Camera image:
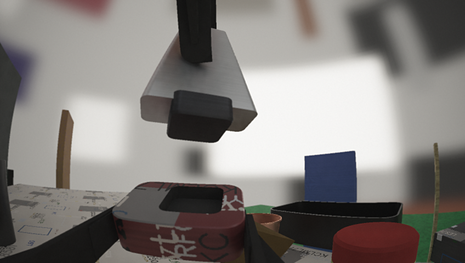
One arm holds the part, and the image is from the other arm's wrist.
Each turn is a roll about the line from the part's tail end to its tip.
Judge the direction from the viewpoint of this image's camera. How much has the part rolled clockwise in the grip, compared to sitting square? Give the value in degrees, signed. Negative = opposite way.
22
